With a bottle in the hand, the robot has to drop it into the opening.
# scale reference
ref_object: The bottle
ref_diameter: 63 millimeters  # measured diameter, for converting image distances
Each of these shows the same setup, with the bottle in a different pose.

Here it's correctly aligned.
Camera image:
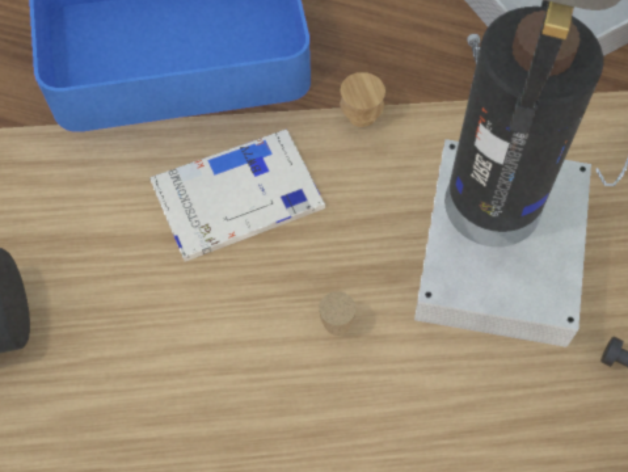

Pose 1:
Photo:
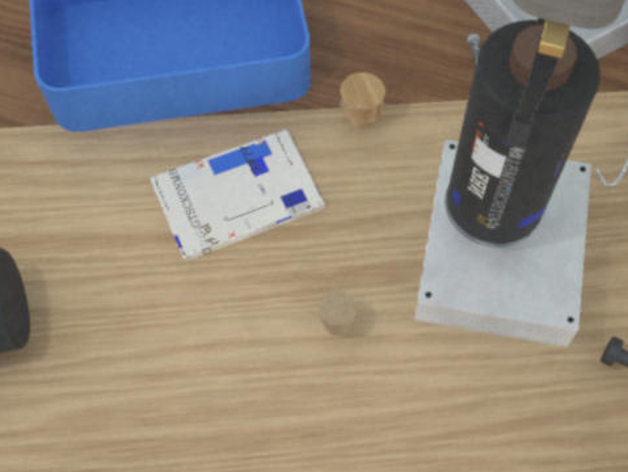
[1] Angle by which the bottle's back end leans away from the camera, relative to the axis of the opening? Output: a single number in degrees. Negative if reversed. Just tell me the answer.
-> 0.0

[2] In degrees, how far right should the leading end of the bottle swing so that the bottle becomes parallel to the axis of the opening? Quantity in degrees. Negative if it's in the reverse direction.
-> 0.0

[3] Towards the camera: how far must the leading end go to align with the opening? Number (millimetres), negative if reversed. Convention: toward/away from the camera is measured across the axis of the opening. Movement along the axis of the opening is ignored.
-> -8

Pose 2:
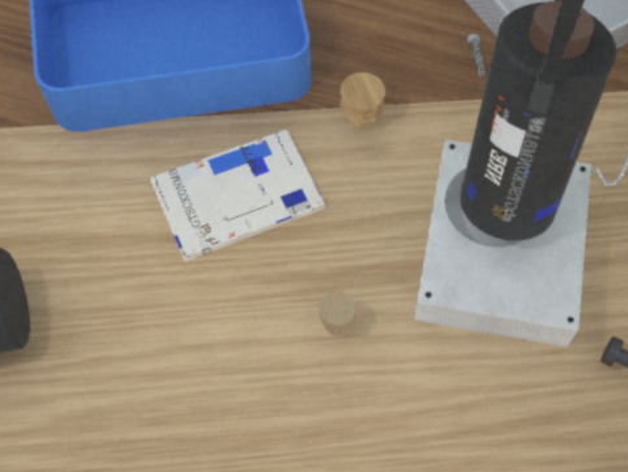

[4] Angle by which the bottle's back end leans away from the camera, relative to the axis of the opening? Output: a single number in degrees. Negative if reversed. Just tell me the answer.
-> +9.3

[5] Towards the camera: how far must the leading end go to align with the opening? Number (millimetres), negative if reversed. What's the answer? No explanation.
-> -3

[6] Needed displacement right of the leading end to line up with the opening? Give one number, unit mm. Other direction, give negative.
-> -9

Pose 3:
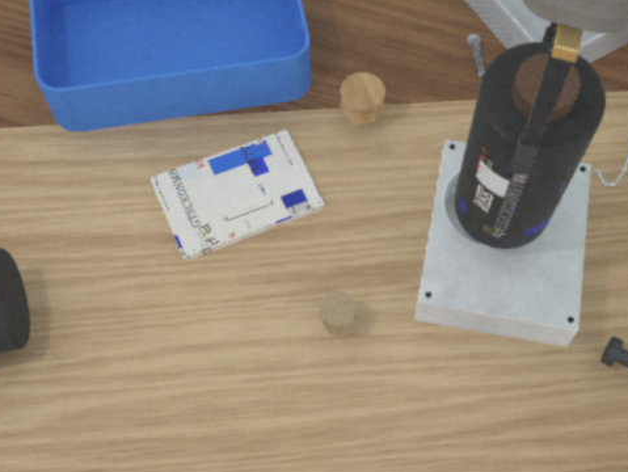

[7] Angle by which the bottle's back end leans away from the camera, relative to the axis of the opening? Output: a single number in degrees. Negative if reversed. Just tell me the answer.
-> -6.6

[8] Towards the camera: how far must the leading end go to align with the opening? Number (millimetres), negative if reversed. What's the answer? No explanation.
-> -8

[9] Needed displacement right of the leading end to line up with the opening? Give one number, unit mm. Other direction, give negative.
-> -6

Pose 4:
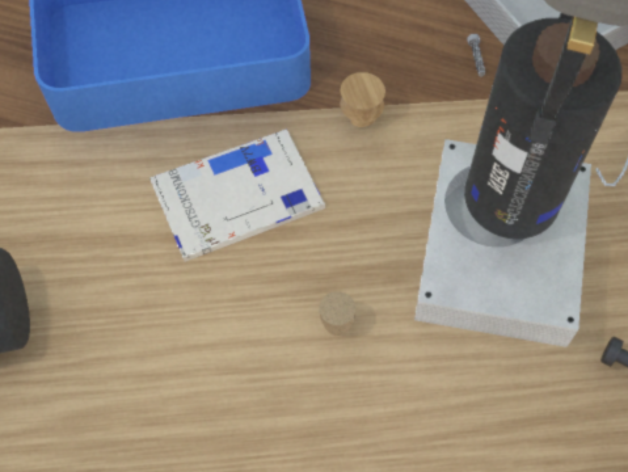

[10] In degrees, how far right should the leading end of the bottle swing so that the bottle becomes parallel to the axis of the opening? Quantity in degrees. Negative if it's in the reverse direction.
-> +0.4

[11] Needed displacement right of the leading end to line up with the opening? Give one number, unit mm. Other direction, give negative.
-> -10

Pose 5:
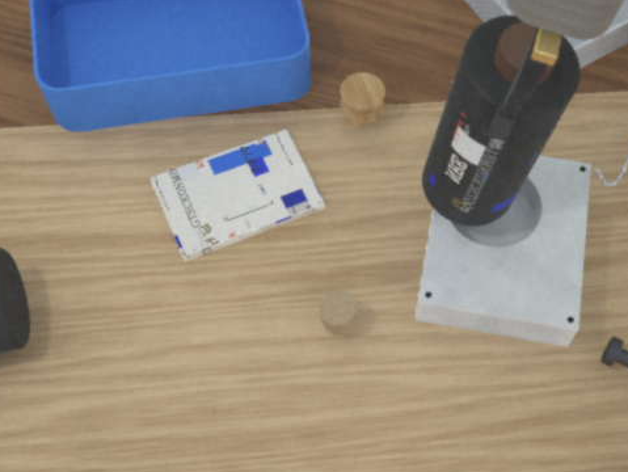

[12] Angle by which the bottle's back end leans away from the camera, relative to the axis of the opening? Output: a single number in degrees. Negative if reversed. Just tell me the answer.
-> -1.7

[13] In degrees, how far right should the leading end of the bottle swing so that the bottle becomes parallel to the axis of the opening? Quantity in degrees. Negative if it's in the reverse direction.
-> +4.9

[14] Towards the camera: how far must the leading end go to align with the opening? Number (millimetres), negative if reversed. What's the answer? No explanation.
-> +7

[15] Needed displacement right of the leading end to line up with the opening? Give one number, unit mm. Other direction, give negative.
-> +20

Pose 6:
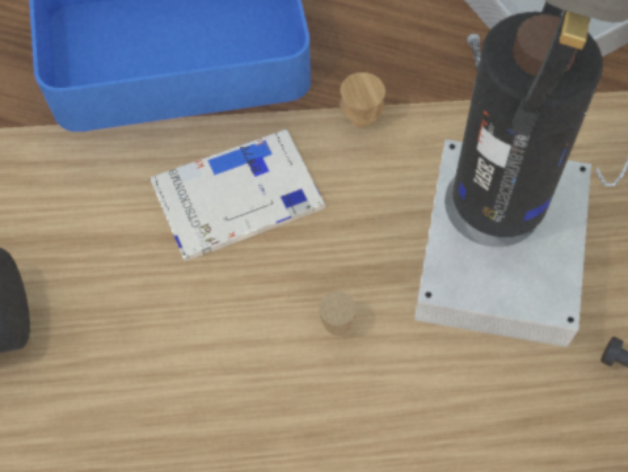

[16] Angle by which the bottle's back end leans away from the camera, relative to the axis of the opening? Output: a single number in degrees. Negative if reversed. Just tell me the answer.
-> +1.8

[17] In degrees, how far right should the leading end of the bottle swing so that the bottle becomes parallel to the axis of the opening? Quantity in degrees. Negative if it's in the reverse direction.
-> -1.0

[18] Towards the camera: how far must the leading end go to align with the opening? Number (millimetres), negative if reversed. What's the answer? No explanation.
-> 0

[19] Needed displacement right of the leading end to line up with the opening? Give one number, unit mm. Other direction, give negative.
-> -3

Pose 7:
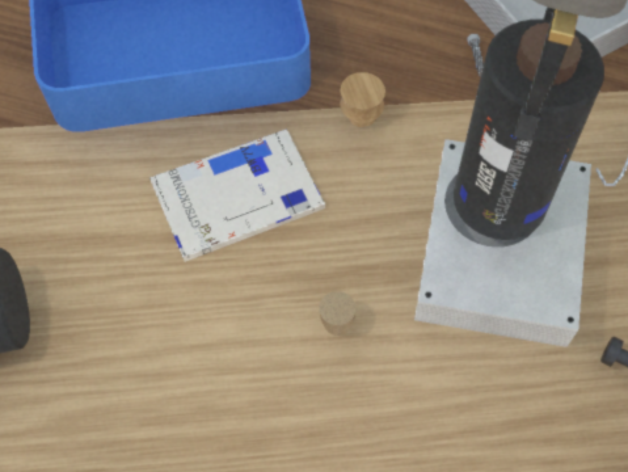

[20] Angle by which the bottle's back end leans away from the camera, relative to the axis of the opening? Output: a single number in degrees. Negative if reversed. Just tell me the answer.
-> +1.7

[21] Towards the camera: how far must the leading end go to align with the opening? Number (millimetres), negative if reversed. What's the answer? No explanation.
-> +3

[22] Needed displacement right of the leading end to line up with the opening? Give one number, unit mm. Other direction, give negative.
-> -3
